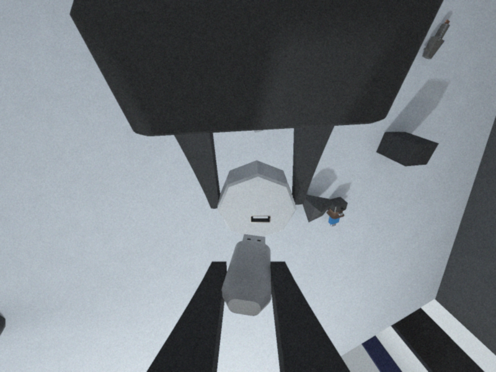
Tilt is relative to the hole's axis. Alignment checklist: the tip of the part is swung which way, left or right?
right

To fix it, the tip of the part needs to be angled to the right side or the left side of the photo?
It needs to be angled to the left side.

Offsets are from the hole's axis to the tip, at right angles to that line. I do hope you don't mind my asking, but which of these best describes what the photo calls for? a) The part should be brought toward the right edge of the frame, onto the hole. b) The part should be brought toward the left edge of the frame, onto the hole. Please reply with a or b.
a

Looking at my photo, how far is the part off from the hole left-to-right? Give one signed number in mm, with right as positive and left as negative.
-4.4 mm

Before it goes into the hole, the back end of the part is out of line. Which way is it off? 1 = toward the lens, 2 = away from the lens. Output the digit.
1

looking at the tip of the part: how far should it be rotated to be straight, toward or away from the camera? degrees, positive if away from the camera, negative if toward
-19°

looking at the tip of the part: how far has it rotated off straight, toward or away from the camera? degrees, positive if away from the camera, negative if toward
+19°

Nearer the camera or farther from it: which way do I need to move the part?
Farther from it.

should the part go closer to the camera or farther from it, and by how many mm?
farther from the camera, 5.0 mm

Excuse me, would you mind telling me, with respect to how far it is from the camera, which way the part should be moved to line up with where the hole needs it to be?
Farther from the camera
